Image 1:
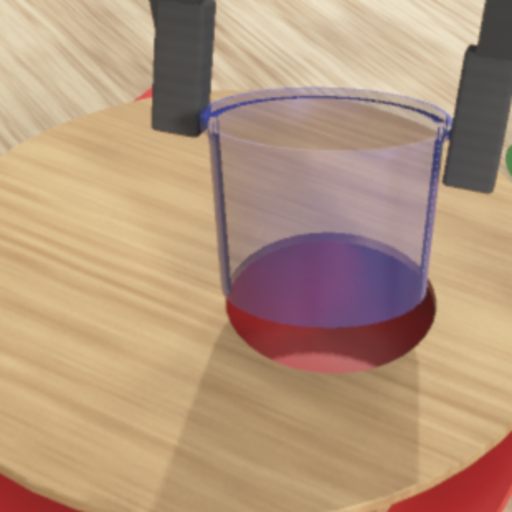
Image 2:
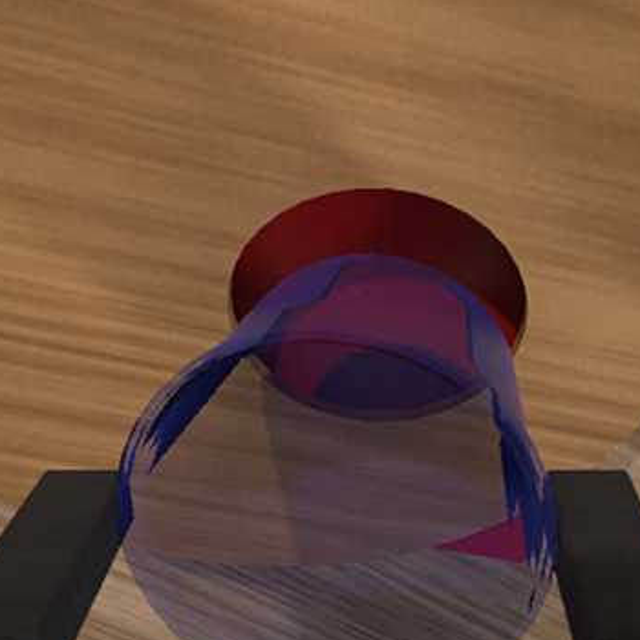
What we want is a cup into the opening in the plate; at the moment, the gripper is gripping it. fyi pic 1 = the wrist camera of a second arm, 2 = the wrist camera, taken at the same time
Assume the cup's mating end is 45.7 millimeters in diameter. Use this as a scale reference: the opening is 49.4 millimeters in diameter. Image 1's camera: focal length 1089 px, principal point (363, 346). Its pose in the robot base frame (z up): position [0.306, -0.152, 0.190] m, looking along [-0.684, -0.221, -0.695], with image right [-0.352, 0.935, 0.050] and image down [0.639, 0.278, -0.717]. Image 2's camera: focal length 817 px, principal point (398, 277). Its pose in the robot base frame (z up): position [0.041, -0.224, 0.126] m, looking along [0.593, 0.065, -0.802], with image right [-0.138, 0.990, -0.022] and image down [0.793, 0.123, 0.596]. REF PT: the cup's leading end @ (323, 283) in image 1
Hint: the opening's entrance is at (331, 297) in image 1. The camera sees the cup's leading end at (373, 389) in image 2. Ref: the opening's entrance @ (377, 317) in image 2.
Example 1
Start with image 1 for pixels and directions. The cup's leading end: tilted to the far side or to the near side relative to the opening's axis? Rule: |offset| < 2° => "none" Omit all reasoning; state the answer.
Near side
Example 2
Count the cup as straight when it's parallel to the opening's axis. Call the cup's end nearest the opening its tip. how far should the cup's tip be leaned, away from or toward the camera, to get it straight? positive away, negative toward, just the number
+18°
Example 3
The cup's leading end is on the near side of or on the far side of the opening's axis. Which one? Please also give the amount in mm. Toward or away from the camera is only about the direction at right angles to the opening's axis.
6.5 mm to the near side
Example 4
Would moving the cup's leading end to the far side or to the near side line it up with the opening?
Far side
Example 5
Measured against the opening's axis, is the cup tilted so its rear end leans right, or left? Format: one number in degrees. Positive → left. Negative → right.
1
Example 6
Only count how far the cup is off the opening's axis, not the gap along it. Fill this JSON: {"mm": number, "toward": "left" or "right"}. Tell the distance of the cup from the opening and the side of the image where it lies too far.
{"mm": 1.8, "toward": "left"}
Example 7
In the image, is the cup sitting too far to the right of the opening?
No
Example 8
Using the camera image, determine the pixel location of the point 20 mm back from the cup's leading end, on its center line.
(325, 197)
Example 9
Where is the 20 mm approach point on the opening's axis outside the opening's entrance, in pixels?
(333, 230)
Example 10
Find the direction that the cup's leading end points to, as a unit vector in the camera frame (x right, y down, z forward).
[-0.03, 0.90, 0.44]
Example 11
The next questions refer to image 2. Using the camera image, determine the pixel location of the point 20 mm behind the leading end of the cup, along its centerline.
(354, 455)
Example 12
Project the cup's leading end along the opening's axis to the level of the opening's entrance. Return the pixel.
(375, 348)
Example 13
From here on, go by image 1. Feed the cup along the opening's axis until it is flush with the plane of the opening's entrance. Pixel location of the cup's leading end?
(322, 316)
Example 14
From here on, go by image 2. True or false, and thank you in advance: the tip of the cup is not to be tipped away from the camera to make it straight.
True
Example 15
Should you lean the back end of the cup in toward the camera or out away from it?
away
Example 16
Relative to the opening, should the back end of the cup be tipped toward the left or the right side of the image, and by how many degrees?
Toward the right side, 6 degrees
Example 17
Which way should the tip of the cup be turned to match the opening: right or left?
Left
